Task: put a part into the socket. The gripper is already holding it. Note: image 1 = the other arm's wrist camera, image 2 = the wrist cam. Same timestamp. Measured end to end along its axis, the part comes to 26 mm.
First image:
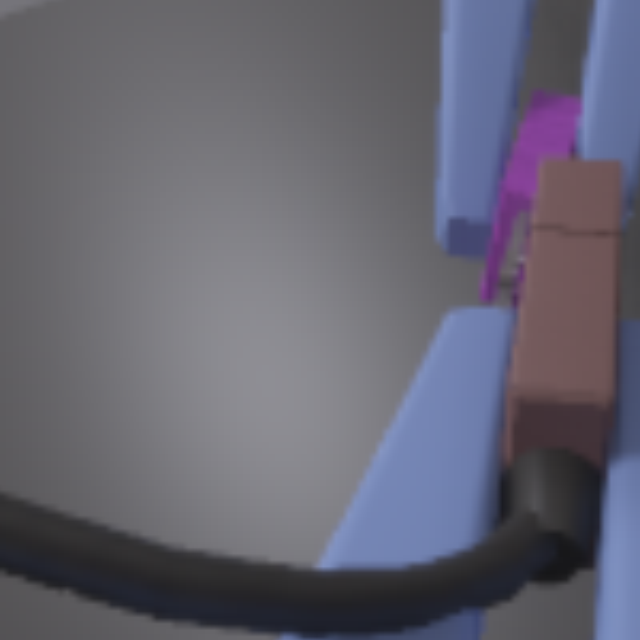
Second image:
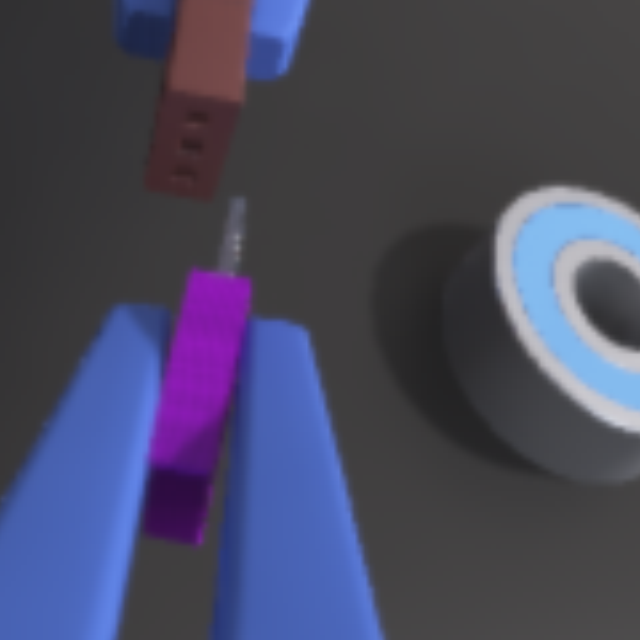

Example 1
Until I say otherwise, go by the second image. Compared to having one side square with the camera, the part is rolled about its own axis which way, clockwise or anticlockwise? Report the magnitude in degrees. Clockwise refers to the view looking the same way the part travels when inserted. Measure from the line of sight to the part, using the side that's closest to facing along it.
3 deg anticlockwise

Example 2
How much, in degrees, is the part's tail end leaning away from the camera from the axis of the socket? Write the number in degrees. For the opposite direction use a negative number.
-4

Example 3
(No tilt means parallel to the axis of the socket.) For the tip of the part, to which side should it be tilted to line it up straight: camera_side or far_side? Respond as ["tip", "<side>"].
["tip", "camera_side"]

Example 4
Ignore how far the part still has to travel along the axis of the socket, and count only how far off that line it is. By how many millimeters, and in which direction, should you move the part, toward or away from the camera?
8.7 mm toward the camera

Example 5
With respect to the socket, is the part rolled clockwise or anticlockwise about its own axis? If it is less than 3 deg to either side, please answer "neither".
Anticlockwise

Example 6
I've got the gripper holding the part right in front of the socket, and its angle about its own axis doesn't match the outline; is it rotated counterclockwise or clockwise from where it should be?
It's rotated 7° counterclockwise from where it should be.

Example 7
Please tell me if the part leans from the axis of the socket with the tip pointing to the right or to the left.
Right

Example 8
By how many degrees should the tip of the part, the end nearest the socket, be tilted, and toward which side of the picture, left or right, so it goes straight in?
4° to the left

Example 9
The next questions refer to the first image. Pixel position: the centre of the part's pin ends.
[496, 320]

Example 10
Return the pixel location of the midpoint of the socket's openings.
[575, 238]

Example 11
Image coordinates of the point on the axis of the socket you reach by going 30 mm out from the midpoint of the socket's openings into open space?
[589, 72]

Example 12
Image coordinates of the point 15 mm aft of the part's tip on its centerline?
[528, 215]

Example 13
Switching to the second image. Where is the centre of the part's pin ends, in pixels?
[236, 229]

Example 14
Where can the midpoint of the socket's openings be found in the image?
[190, 148]

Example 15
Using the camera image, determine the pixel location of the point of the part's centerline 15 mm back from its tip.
[203, 377]

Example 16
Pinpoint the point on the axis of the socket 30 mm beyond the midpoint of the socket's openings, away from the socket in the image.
[134, 502]

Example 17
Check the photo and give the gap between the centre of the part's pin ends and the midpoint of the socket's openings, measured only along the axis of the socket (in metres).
0.0010

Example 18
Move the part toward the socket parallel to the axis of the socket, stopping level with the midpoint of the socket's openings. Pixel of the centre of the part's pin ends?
[237, 220]

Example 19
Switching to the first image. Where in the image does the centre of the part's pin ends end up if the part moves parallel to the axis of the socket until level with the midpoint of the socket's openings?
[495, 327]

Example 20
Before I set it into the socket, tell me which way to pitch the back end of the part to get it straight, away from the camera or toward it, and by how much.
Away from the camera by 4°

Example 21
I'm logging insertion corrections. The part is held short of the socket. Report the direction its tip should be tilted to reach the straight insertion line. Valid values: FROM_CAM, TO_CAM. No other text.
TO_CAM

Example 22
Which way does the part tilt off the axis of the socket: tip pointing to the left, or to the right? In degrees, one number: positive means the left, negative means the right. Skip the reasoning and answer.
5
